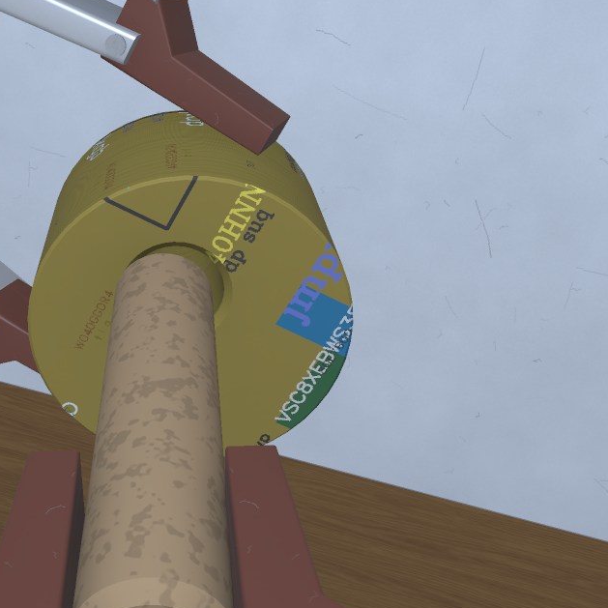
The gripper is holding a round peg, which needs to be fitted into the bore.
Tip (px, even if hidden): (163,292)
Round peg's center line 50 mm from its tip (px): (158,445)
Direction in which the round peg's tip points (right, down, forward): [0.00, -0.46, 0.89]
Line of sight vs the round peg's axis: 26.9°
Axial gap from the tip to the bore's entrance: 2.7 mm
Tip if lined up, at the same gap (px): (176,300)
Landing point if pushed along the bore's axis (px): (163,286)

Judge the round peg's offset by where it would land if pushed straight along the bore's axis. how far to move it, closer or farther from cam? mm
farther, 1.6 mm

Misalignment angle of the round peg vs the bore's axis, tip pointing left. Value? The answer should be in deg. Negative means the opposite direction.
-0.7

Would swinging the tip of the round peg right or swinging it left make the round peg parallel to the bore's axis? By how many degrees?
Left, 0.7°
